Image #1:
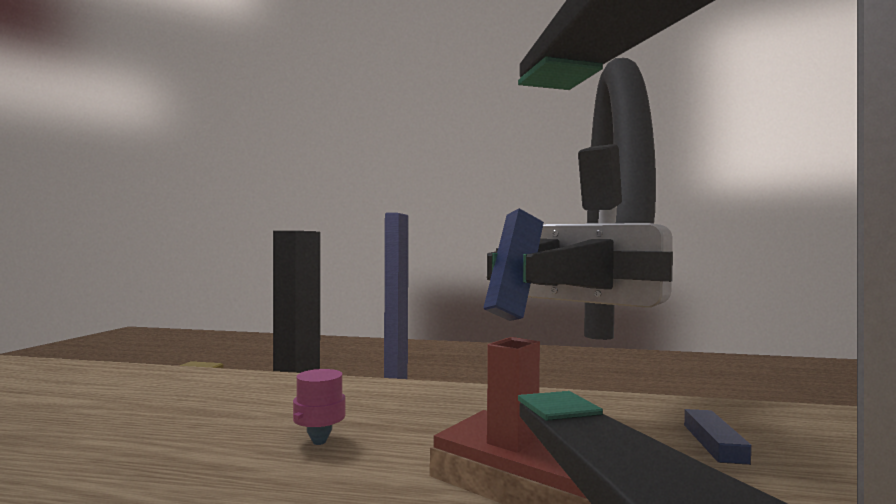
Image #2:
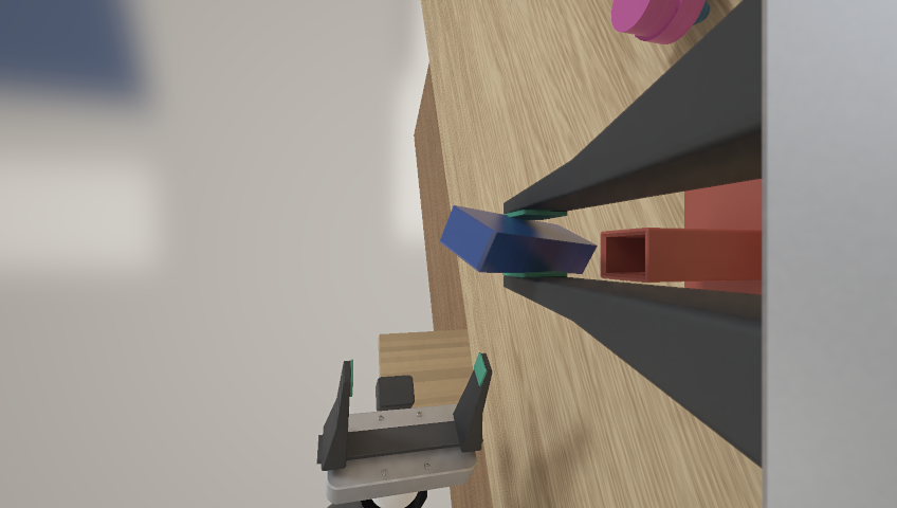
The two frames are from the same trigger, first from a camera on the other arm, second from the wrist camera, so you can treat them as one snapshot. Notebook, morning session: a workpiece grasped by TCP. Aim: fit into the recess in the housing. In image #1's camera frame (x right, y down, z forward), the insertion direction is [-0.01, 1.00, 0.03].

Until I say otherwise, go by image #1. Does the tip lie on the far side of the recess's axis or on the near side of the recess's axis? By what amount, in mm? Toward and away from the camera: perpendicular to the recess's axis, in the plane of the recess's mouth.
near side, 6.7 mm
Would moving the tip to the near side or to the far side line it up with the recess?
far side
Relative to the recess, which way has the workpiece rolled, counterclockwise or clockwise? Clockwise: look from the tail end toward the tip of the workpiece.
clockwise
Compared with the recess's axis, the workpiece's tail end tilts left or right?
right
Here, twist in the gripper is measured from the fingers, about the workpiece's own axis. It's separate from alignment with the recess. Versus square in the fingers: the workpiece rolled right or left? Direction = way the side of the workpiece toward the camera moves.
left
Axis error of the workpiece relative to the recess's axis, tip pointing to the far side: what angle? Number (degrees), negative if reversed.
-27
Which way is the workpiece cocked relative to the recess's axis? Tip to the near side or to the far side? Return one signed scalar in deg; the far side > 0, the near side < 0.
-27
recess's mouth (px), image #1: x=514, y=342
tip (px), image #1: x=502, y=314
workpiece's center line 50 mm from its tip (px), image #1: x=520, y=237
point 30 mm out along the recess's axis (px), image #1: x=514, y=291
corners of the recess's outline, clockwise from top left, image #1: x=492, y=343, x=511, y=337, x=535, y=341, x=516, y=347
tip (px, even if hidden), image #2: x=571, y=248
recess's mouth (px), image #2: x=621, y=254
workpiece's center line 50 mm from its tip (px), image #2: x=495, y=240
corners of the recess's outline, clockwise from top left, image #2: x=603, y=237, x=642, y=234, x=642, y=275, x=603, y=272
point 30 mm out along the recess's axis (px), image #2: x=555, y=255
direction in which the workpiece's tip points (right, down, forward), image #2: [0.72, 0.04, 0.69]
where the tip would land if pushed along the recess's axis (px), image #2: x=606, y=248
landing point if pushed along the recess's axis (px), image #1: x=502, y=344
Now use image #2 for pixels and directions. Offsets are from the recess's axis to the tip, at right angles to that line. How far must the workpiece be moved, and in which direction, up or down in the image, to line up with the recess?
2.5 mm down
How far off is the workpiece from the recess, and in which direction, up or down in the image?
2.5 mm up
